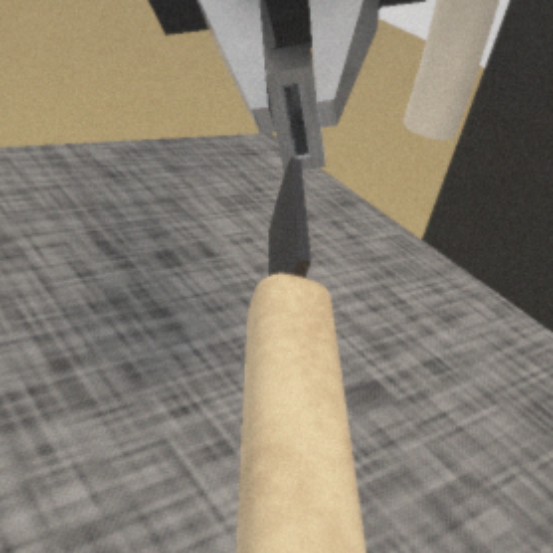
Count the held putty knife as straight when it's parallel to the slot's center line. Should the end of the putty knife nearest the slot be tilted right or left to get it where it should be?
right
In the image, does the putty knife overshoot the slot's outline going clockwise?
Yes.
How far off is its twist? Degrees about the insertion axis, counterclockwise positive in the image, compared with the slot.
-27
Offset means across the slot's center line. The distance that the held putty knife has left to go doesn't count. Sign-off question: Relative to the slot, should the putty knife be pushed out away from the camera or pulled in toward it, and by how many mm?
Out away from the camera, 1 mm
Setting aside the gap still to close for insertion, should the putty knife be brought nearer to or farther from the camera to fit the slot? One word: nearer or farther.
farther
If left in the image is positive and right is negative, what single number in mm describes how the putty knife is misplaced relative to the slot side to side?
+3 mm
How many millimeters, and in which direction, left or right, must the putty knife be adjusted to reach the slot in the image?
3 mm, right
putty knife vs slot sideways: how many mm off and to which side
3 mm, left
